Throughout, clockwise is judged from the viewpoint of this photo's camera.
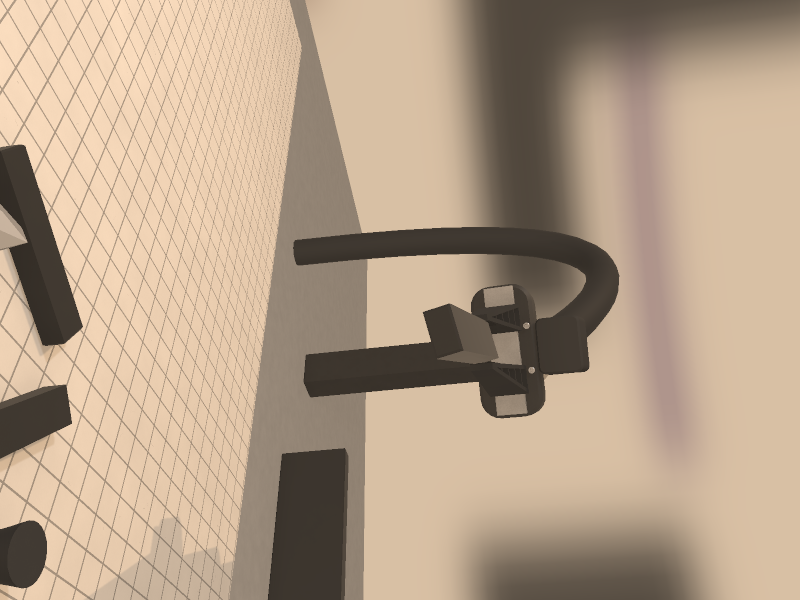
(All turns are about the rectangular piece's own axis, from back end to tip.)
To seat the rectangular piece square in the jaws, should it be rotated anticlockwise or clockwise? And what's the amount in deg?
11° clockwise
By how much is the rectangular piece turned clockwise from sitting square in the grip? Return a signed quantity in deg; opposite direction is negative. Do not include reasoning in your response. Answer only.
-11
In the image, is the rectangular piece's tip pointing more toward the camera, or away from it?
toward
